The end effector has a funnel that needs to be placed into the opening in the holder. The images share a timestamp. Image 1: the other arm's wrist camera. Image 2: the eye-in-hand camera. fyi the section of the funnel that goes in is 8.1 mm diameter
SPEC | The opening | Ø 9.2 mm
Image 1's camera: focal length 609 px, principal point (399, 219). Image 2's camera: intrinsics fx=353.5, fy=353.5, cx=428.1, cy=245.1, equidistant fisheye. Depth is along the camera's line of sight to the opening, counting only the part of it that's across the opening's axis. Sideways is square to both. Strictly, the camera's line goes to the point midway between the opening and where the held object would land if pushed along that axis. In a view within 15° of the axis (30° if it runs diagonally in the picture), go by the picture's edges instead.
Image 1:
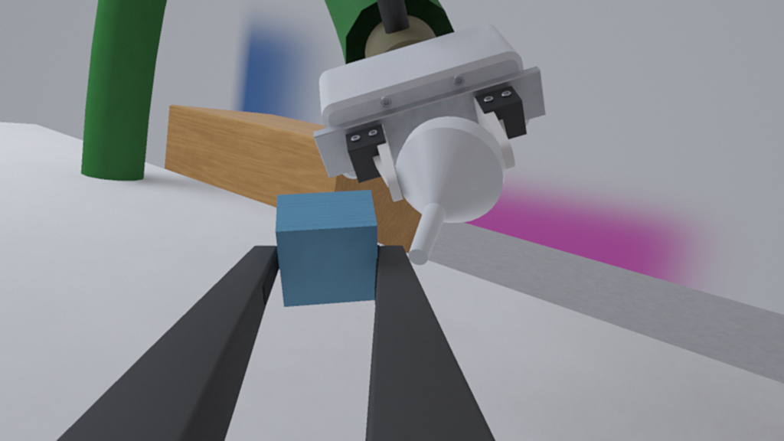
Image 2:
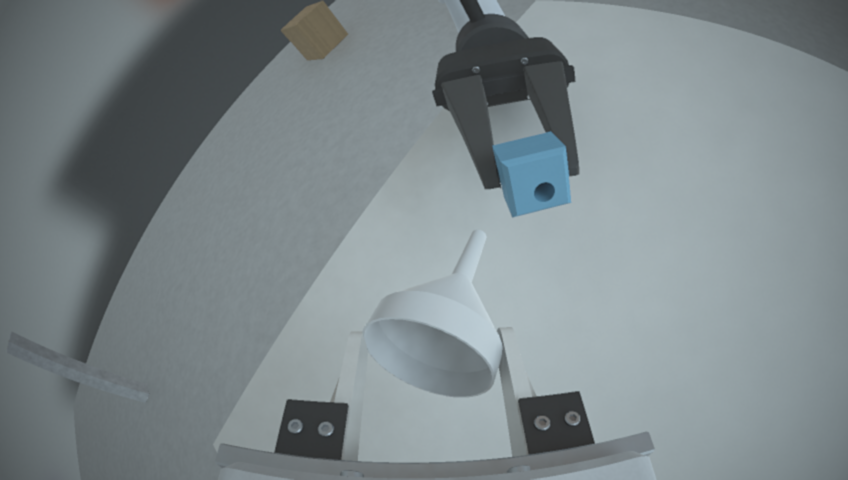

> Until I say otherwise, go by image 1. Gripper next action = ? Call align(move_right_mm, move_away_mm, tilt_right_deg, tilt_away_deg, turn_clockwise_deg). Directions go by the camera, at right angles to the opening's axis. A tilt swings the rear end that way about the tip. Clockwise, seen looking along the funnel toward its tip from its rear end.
align(-29.0, -15.6, -22, -3, 0)
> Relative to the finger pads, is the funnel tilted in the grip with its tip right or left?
left
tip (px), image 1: (418, 257)
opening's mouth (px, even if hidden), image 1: (321, 235)
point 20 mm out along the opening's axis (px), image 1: (319, 200)
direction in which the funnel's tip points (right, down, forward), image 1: [-0.25, 0.55, -0.80]
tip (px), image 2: (478, 235)
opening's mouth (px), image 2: (544, 192)
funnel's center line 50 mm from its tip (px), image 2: (439, 330)
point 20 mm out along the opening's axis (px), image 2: (560, 218)
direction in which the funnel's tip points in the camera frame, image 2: [0.35, -0.63, 0.69]
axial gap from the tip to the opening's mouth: 1.4 mm
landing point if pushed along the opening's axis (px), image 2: (478, 233)
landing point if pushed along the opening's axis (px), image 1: (418, 259)
